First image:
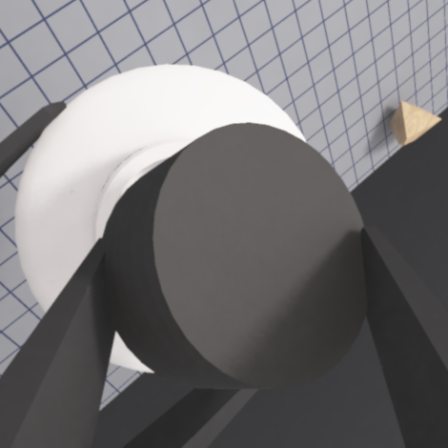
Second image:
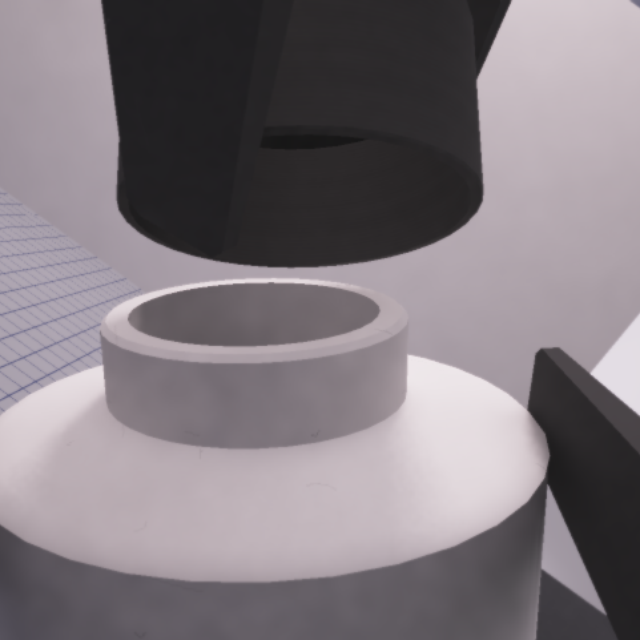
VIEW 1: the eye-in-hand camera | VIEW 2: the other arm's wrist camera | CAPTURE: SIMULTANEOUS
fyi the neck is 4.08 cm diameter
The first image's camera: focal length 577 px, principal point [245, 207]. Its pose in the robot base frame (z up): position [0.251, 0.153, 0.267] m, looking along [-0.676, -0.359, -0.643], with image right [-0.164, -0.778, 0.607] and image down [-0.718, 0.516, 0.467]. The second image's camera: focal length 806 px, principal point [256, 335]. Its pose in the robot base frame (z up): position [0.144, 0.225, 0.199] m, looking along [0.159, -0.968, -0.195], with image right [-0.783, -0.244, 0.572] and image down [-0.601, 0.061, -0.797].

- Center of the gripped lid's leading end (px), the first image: [207, 269]
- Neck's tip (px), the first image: [188, 231]
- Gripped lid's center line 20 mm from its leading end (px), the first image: [267, 251]
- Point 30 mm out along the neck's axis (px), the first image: [210, 253]
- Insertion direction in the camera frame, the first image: [-0.22, -0.09, 0.97]
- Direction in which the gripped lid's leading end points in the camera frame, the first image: [-0.56, 0.24, 0.79]
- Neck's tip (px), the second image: [253, 309]
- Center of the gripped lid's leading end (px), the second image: [298, 213]
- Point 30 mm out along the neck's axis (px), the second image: [245, 74]
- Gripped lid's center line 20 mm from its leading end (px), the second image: [297, 70]
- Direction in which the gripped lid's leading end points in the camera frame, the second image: [-0.01, 0.97, -0.23]
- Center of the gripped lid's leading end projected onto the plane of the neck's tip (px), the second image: [299, 313]
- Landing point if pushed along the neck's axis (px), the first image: [198, 258]

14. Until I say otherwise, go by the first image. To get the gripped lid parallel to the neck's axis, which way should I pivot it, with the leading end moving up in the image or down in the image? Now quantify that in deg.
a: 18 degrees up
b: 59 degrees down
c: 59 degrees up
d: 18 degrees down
a

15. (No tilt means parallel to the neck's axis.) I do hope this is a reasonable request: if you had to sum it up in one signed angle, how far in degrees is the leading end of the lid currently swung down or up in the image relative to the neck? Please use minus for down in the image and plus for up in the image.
-18°

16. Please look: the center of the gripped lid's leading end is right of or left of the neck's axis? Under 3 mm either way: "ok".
ok

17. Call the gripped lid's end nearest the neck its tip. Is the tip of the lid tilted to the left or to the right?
The tip is tilted to the left.

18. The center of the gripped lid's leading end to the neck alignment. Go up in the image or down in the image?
Up

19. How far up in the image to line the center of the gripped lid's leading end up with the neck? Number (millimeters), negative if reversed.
6.2

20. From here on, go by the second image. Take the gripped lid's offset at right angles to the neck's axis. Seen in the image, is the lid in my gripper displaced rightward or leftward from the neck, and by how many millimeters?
Rightward, 6.1 mm

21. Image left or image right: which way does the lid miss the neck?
Image right

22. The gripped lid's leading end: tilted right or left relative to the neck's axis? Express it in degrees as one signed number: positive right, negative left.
-1
